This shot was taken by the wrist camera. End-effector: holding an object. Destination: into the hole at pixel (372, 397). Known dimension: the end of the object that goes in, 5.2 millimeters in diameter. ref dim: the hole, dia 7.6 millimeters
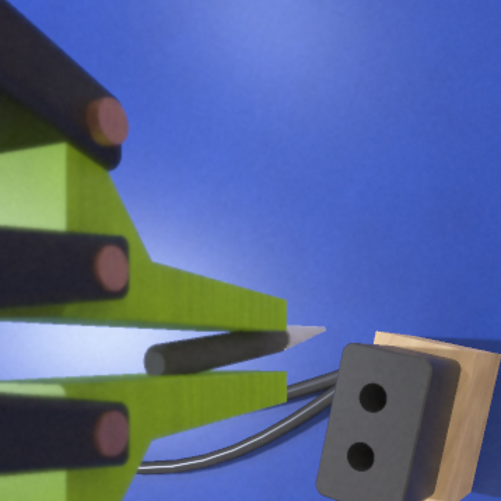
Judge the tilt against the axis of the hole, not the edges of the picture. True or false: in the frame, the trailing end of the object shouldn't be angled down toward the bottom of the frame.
True

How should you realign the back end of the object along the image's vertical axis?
Tilt it up

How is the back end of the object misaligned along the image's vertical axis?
Tilted down

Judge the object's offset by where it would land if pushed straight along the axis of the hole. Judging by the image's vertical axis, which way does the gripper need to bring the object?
Down

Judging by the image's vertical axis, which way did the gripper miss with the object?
Up

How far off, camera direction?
2 mm too far from the camera.

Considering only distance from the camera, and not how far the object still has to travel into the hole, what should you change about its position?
Move it closer to the camera

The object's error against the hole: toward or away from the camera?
Away

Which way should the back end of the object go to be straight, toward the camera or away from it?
Away from the camera, by 3°.

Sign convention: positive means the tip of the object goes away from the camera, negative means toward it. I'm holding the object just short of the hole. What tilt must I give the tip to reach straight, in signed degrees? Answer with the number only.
-3

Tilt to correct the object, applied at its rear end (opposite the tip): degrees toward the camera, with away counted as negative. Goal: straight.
-3°
